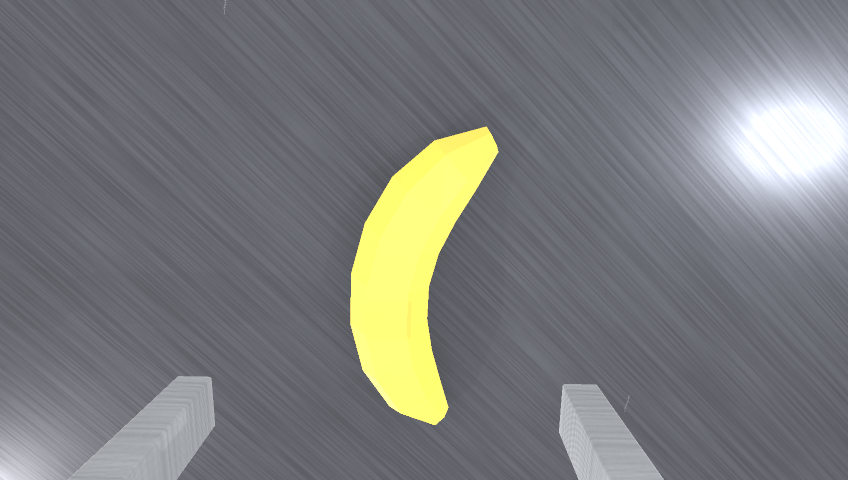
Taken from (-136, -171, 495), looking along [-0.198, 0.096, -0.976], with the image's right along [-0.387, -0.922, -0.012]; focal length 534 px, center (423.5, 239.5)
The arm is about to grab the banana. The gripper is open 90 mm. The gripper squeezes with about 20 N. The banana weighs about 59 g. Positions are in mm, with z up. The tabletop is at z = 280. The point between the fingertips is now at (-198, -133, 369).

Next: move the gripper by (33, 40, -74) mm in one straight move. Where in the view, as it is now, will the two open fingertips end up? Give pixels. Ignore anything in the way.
(158, 269) and (388, 274)

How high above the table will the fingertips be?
15 mm

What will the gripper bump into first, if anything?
The banana

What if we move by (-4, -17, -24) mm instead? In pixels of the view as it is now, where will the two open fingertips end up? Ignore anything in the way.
(300, 351) and (599, 357)

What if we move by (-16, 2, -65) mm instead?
(294, 351) and (529, 356)

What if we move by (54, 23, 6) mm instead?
(8, 255) and (393, 262)

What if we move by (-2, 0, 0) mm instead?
(216, 407) and (563, 415)
